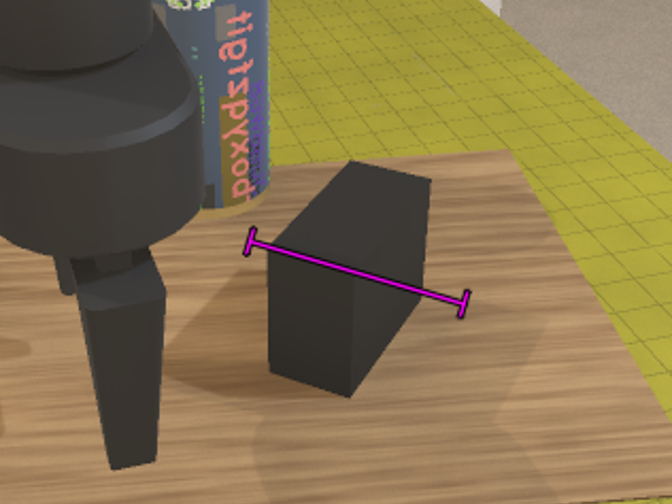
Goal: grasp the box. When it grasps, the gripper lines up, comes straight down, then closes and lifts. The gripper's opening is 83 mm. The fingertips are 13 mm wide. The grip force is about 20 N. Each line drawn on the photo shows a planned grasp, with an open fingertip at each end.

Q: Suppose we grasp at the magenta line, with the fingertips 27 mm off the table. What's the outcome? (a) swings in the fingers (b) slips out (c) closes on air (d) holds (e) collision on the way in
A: d
